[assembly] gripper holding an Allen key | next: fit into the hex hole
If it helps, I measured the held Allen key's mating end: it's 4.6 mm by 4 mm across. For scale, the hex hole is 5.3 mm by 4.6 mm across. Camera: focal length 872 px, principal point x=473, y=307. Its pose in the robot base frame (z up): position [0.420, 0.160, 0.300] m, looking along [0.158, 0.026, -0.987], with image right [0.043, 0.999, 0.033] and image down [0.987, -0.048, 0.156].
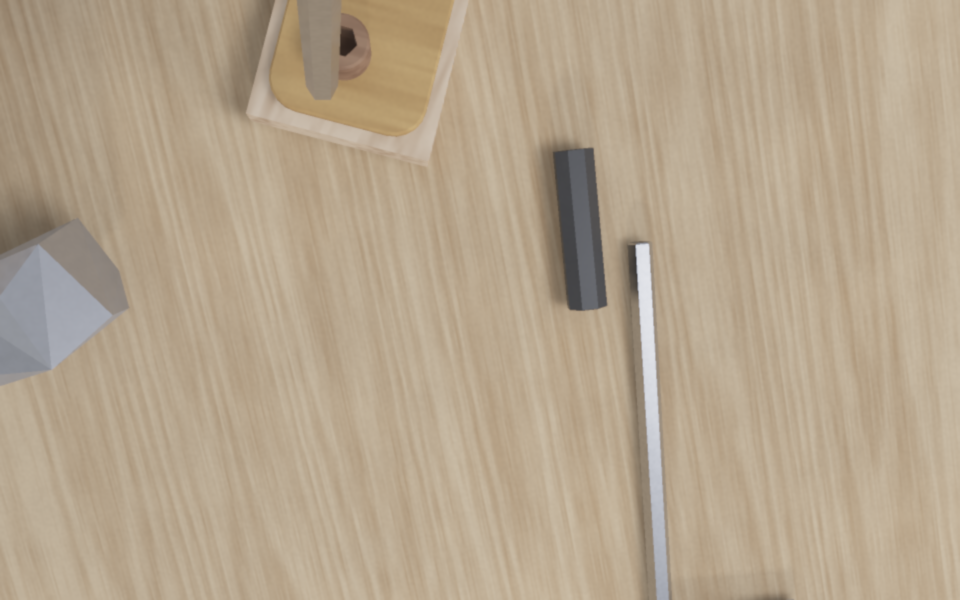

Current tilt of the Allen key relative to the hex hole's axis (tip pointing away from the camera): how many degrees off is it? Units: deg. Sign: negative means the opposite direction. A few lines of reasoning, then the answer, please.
If it were straight, the Allen key would be seen about 16° from end-on
It's seen about 14° from end-on
Its rear end leans 16 - 14 = 2° toward the camera, so its tip points away from the camera
Answer: +2
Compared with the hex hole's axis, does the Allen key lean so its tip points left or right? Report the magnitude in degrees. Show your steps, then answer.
Tip at x=322, y=86
30 mm back along its center line: x=319, y=19
If it were straight, that would be at x=296, y=12
The difference has a component of 20.9 px right
At about 9.15 px/mm, that's 20.9 / 9.15 = 2.3 mm
Its rear end leans asin(2.3 / 30) = 4° that way, so its tip points left
Answer: Left, 4°
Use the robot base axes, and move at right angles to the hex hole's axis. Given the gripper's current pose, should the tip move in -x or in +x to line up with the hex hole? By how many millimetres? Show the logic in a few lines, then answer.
Move right ≈ 4.6 mm, along [-0.21, 0.97, -0.09]
Move away from the camera ≈ 9.7 mm, along [-0.96, -0.22, -0.16]
x: 4.6 × -0.21 + 9.7 × -0.96 = -10.3 mm
Answer: -x, 10.3 mm
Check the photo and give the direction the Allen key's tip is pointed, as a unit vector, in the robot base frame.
[0.15, -0.14, -0.98]
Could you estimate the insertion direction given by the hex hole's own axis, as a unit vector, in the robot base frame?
[0.17, -0.05, -0.98]
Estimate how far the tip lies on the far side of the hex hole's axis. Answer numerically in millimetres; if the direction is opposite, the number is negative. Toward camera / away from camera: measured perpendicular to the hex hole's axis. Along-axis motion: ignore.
-9.7
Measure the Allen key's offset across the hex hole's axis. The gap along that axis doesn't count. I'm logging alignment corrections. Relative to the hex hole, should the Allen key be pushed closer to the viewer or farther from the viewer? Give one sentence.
It should be pushed farther from the viewer.
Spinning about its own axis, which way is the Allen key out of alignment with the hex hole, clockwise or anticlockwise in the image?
It's out anticlockwise.
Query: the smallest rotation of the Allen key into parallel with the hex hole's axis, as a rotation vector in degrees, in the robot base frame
[5, -1, 1]
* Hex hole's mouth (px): x=340, y=40
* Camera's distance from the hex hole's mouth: 14.6 cm
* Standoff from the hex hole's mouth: 11.9 mm
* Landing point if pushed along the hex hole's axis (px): x=329, y=107
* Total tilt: 5°
